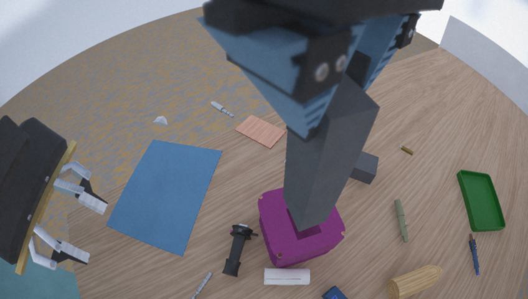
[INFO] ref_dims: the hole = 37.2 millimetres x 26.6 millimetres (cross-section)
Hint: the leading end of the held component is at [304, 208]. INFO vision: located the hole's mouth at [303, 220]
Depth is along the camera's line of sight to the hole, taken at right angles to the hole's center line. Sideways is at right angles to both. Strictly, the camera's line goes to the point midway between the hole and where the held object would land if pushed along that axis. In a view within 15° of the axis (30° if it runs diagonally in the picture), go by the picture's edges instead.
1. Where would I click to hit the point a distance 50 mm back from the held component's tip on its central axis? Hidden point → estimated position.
[312, 178]
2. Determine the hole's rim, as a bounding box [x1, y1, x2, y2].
[285, 202, 321, 240]
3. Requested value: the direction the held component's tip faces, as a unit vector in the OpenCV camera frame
[0.02, 0.62, 0.78]
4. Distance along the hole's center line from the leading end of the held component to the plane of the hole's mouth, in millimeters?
Unclear at this size: about 38 to 62 mm. A closer look would settle it.
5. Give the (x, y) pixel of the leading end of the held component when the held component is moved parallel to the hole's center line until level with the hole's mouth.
[298, 225]
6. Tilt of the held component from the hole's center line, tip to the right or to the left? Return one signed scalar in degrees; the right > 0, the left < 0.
1
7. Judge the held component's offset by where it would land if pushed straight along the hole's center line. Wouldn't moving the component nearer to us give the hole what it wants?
No
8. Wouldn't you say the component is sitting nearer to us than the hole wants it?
Yes
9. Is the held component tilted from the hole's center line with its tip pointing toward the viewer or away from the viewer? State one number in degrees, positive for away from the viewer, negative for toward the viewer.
1
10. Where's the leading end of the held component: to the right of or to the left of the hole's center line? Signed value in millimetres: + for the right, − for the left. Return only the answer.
-3.5
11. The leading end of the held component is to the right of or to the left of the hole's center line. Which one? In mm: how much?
left, 3.5 mm
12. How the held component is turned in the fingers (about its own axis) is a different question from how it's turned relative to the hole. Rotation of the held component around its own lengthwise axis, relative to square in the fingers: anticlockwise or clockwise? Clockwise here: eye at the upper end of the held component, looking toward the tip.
clockwise
